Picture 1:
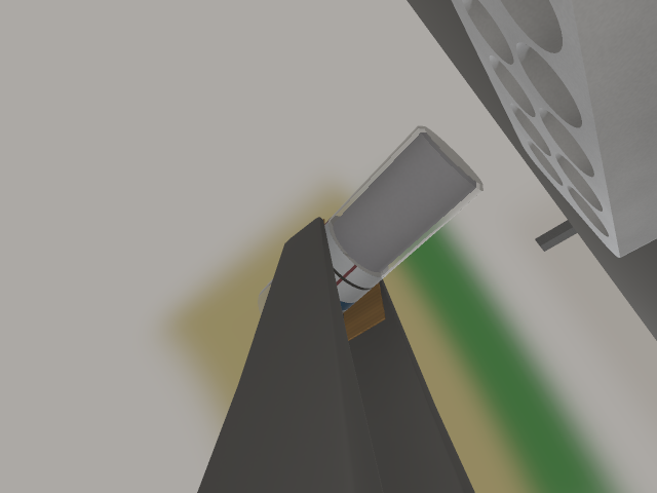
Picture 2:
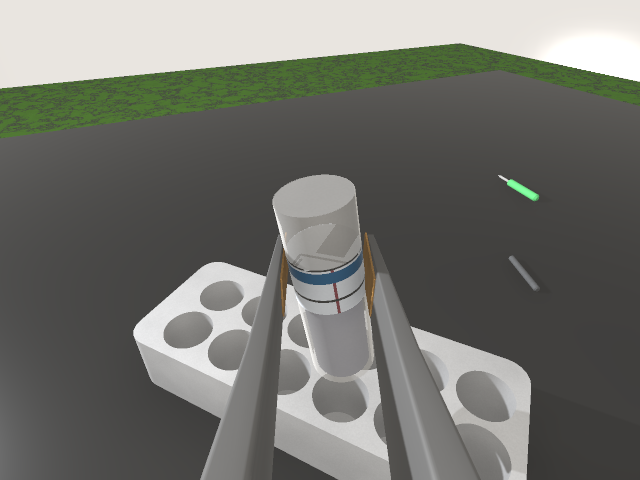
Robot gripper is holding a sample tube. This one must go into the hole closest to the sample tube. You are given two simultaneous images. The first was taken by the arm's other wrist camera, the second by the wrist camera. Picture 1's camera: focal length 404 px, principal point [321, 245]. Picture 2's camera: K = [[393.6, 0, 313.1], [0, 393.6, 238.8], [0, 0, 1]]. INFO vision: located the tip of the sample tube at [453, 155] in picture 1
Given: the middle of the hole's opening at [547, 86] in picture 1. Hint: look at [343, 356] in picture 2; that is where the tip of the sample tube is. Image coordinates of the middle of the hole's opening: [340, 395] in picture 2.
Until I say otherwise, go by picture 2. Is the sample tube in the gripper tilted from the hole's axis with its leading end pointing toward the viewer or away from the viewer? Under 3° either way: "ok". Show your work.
Leading end at [343, 356]
50 mm back along its center line: [327, 270]
If it were straight, that would be at [349, 268]
The difference has a component of 2.0 px toward the viewer
At about 1.75 px/mm, that's 2.0 / 1.75 = 1.1 mm
Its back end leans asin(1.1 / 50) = 1° that way, so its leading end points away from the viewer
Answer: ok
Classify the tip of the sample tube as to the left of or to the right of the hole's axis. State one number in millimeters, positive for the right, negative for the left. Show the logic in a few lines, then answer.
Leading end at [343, 356], hole at [340, 395]
Gap along the axis ≈ 28.8 mm
Pushed straight in, it lands at [340, 395]
Its miss has a component of 0.0 px to the right
Scale that way ≈ 2.09 px/mm
Offset = 0.0 / 2.09 = 0.0 mm
Answer: 0.0
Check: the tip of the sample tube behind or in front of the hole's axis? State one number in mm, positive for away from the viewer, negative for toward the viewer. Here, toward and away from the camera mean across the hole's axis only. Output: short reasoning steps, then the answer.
Picture 2: leading end at [343, 356], hole at [340, 395]
Picture 1: leading end at [453, 155], hole at [547, 86]
Let g be the gap along the axis, d the offset away from picture 2's camera, and s the offset to the right in picture 2
s ≈ 0.0 mm
In picture 2 it looks 15.8 mm out along the axis: 0.55 g + 0.84 d = 15.8
In picture 1 it looks 28.2 mm out along the axis: 0.98 g + 0.16 d - 0.12 s = 28.2
Solving: g = 28.8 mm, d = 0.0 mm
Answer: 0.0
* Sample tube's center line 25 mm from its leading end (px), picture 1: [392, 213]
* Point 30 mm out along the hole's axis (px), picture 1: [449, 157]
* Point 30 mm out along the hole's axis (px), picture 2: [343, 355]
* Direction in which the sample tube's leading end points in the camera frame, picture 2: [0.16, 0.80, 0.57]
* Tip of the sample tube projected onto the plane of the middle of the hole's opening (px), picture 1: [547, 86]
